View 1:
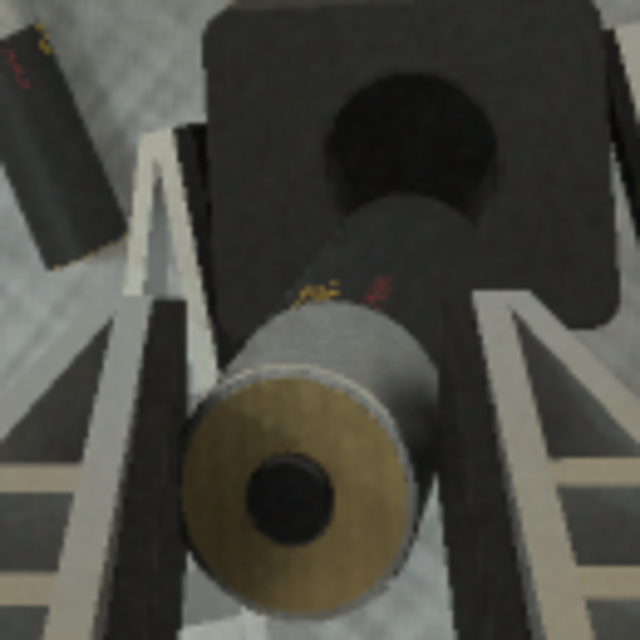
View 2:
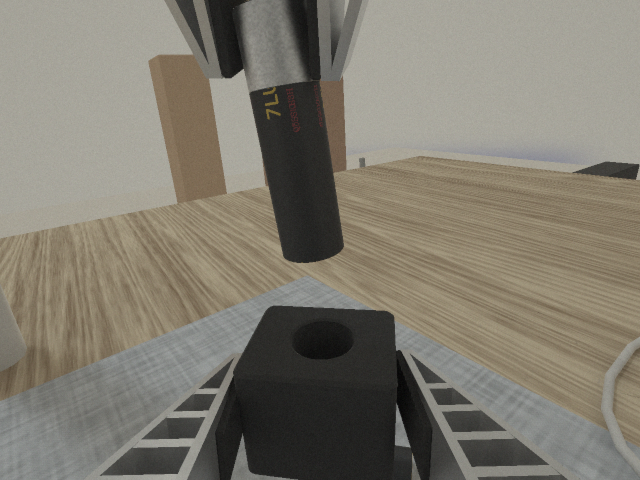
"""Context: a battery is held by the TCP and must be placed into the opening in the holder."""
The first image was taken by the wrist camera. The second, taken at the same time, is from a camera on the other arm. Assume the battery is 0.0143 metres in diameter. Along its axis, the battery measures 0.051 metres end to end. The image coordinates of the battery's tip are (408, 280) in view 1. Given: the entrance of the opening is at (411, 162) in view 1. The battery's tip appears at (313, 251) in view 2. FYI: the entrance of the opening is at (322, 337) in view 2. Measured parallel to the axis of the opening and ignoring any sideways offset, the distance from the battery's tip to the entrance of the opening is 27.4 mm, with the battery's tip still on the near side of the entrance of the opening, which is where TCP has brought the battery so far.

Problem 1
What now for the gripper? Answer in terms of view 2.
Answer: Swing the battery's tail end 7° to the right, pivoting on its leading end. Shift the battery 1 mm to the right and 5 mm further from the camera. Then guide it straight in.
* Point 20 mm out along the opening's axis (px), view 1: (409, 203)
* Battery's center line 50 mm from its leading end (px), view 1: (292, 495)
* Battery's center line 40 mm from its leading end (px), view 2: (280, 63)
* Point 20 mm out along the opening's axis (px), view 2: (319, 270)
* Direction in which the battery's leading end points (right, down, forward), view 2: [0.16, 0.93, 0.34]
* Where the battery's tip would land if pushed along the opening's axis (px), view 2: (319, 348)
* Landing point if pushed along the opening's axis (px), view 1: (412, 213)
